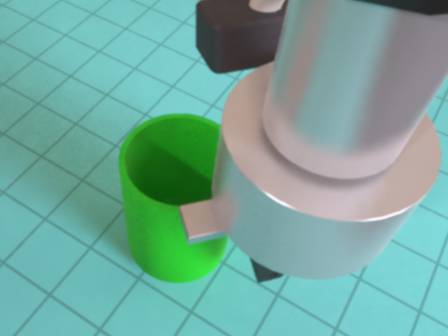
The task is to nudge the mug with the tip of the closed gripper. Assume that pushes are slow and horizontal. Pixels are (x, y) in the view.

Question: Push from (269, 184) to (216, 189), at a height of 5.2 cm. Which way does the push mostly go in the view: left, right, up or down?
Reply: left

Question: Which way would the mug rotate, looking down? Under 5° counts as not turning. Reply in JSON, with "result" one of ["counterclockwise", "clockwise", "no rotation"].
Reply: {"result": "no rotation"}
